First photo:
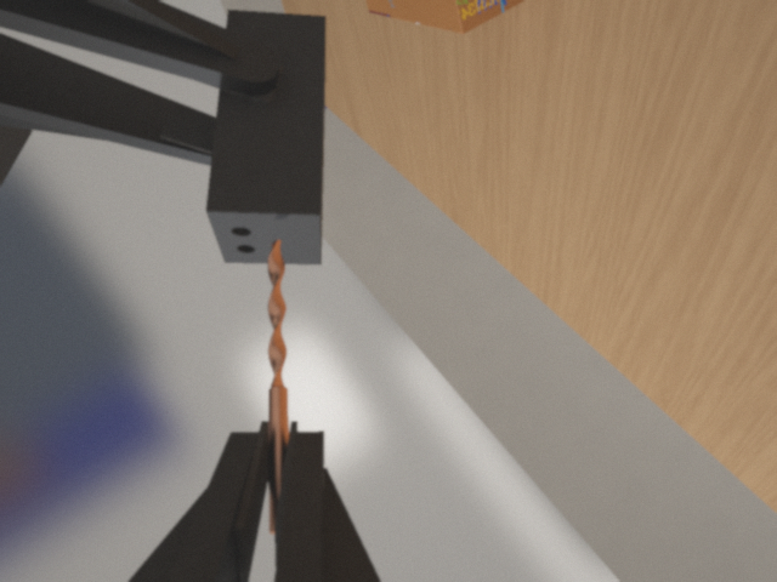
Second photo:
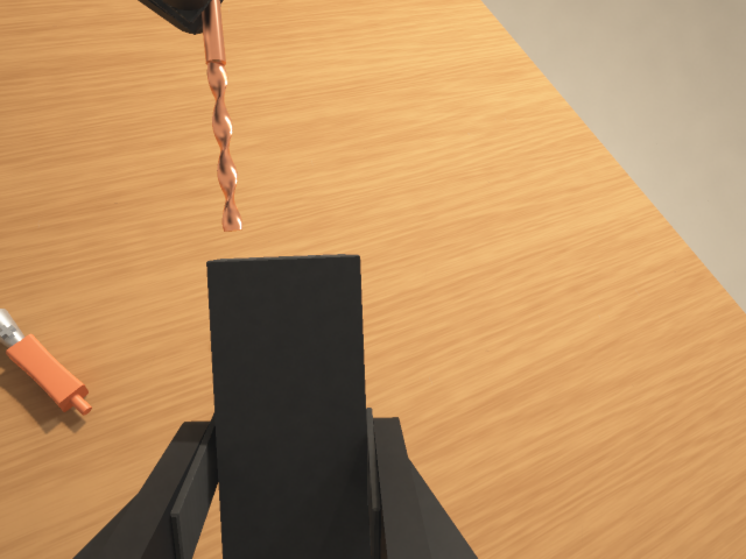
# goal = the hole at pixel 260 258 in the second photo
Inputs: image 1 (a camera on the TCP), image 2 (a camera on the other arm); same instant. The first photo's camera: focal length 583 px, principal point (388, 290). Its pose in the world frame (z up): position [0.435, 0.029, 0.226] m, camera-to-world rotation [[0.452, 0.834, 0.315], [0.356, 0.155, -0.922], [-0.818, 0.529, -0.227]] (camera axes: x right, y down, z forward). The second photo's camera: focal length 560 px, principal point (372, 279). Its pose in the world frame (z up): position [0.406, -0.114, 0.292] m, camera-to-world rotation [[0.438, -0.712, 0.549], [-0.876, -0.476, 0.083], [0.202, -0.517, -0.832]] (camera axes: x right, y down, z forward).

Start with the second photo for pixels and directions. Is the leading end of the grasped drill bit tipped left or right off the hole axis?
right
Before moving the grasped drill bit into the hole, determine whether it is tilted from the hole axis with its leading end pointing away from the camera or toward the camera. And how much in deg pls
toward, 3.8°
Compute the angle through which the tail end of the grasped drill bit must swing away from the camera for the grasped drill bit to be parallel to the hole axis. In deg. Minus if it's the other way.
-3.8
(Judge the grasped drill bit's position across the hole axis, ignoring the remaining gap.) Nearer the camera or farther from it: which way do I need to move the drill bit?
Nearer the camera.
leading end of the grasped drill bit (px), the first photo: (276, 243)
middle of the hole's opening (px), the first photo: (241, 231)
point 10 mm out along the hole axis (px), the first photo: (237, 278)
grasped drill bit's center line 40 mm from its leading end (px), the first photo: (279, 460)
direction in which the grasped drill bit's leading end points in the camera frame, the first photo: [-0.09, -0.90, 0.42]
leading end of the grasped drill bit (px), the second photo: (233, 230)
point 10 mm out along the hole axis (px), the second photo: (257, 194)
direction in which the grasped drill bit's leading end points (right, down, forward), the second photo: [0.10, 1.00, 0.00]
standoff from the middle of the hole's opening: 4.7 mm
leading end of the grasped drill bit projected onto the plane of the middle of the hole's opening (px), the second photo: (234, 258)
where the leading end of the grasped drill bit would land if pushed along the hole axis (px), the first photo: (277, 221)
